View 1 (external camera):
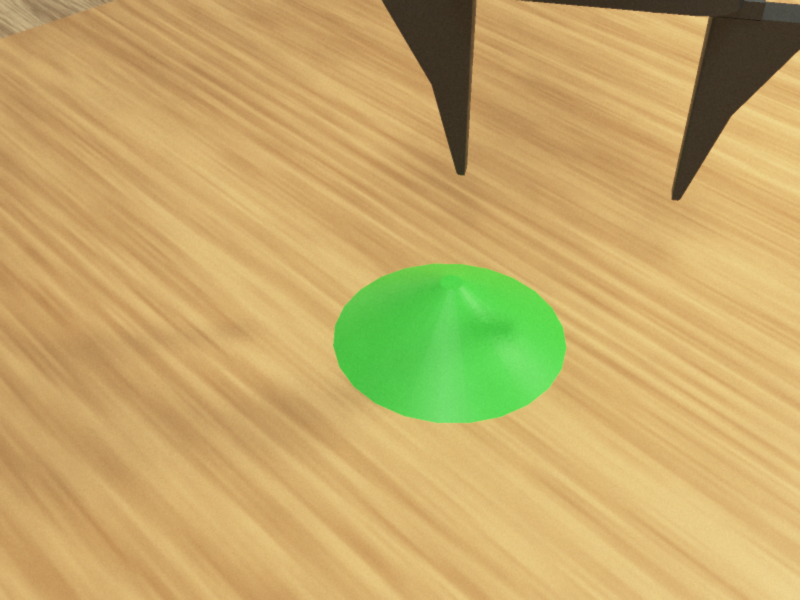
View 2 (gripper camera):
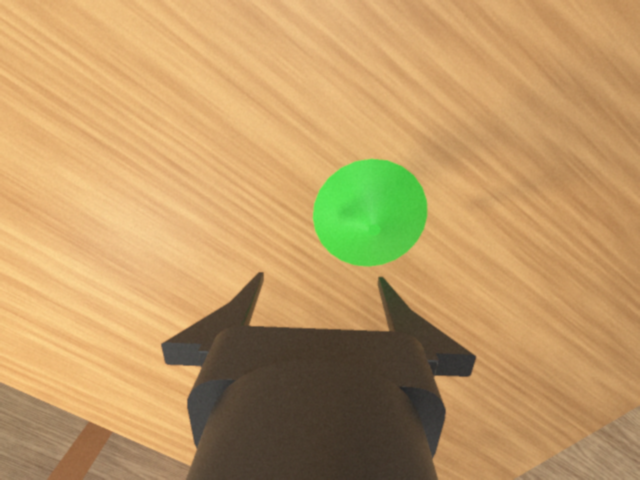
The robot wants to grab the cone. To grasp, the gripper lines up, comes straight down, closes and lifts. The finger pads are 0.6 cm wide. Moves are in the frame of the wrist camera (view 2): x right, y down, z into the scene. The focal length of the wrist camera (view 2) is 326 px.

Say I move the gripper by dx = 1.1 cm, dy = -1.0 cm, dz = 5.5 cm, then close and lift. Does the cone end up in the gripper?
No

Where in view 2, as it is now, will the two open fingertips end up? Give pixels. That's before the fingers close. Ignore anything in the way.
(291, 254) and (379, 257)

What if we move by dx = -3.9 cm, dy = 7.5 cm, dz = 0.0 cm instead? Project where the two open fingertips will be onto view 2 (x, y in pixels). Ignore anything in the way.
(197, 403) and (310, 407)

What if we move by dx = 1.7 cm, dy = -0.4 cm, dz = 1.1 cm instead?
(294, 267) and (402, 271)

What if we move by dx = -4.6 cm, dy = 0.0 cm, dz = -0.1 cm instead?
(185, 276) and (299, 280)

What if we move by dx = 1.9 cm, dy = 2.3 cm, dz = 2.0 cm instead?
(298, 307) and (401, 311)
